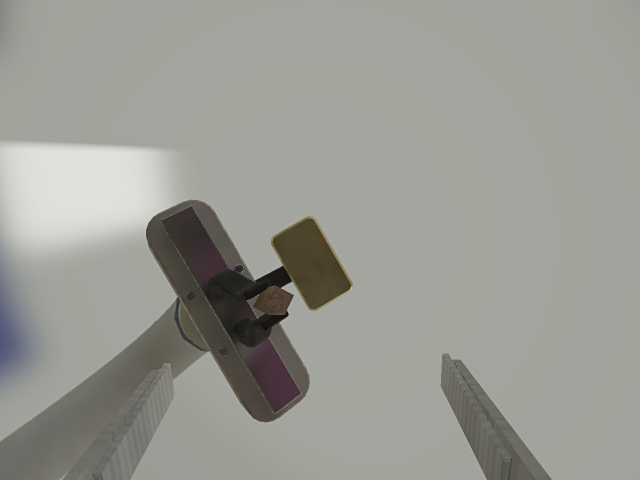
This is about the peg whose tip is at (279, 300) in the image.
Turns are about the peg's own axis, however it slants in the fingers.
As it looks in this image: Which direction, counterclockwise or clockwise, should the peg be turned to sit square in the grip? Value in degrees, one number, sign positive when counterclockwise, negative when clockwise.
-32

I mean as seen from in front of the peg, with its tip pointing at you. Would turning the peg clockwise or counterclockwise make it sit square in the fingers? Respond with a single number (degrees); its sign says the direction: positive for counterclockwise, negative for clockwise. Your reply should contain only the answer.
-32
